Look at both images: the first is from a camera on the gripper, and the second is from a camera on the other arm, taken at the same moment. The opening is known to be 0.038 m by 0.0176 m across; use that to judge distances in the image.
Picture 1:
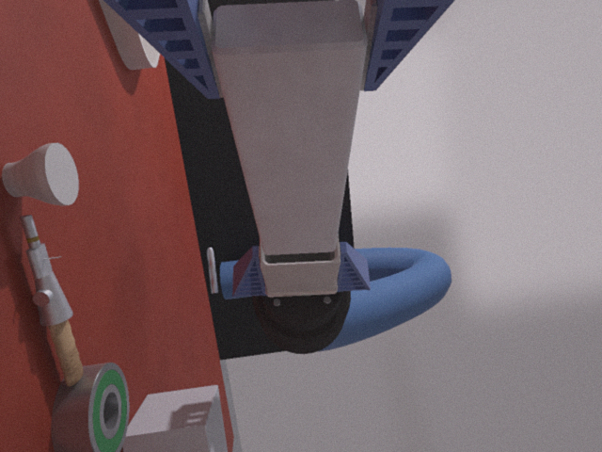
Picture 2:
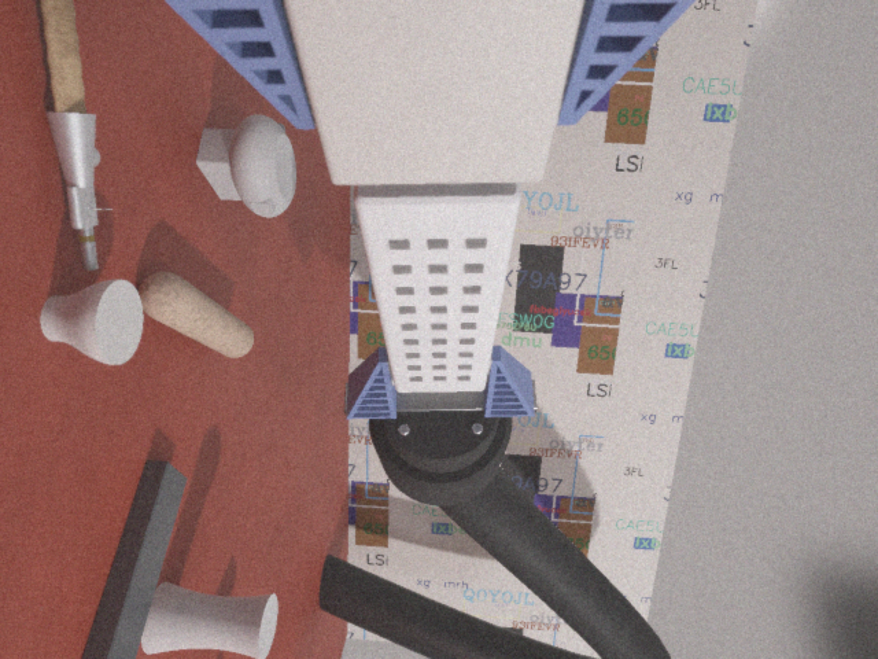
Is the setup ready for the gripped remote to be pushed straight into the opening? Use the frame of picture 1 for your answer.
Yes. It's lined up and straight, so slide it straight in.

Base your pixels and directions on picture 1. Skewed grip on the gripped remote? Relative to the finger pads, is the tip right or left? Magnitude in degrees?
0 degrees

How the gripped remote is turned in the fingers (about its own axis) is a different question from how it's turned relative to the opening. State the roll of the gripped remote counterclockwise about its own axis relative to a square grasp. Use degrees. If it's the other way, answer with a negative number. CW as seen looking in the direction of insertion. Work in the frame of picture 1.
0

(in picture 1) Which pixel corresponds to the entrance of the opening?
(299, 246)

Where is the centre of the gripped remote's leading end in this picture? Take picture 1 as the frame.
(299, 239)

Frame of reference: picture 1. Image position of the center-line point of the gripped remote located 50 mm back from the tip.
(296, 191)

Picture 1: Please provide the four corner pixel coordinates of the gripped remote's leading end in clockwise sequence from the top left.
(265, 228), (331, 224), (333, 250), (265, 253)

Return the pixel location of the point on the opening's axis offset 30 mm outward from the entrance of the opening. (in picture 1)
(298, 222)

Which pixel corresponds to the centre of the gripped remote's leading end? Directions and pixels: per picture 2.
(436, 169)

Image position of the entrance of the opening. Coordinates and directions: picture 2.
(436, 140)

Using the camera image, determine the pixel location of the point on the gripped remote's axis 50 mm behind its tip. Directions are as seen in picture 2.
(438, 278)

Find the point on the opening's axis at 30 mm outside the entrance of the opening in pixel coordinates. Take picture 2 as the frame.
(437, 222)

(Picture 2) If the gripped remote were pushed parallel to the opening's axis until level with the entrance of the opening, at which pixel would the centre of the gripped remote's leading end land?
(436, 140)

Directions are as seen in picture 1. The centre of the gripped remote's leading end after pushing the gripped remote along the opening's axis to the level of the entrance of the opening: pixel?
(299, 246)
